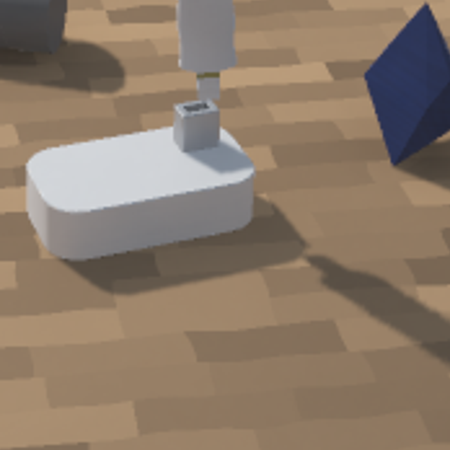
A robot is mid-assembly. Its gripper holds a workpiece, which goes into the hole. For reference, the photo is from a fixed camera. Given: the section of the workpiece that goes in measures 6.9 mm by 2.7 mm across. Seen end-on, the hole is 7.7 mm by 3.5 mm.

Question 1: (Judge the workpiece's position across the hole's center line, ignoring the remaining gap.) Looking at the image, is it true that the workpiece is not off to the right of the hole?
No
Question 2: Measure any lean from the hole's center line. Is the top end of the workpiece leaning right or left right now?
Left
